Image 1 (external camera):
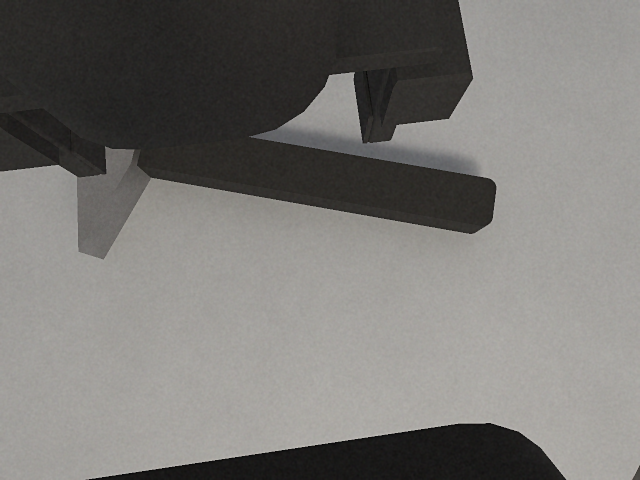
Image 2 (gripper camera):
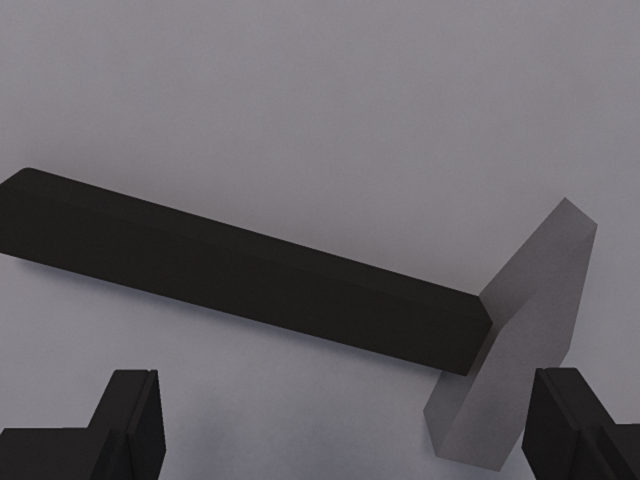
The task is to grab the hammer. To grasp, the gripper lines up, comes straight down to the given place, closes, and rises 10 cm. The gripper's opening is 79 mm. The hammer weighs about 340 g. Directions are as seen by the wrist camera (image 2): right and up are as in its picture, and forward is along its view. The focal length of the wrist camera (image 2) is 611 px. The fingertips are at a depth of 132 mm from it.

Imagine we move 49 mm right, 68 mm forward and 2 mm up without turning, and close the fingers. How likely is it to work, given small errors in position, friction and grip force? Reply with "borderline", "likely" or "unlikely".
unlikely

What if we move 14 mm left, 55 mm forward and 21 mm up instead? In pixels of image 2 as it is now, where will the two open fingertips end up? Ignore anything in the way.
(163, 291) and (421, 291)
